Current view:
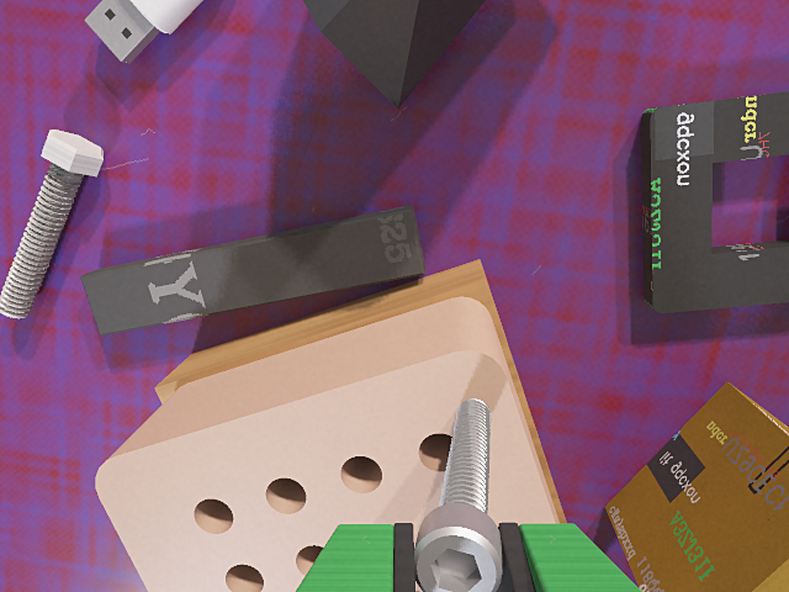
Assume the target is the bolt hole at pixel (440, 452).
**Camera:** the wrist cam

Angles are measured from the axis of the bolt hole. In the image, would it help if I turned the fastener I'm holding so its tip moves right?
No
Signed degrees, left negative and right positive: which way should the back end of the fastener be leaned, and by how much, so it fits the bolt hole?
+5°
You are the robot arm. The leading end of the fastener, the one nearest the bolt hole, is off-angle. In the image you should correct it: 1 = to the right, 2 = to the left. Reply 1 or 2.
2
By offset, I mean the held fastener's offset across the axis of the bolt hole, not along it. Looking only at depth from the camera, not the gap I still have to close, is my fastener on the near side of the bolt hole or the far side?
It's on the near side.
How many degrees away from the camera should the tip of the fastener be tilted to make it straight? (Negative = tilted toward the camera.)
-5°
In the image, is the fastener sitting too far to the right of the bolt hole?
Yes
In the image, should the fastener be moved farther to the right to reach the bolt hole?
No
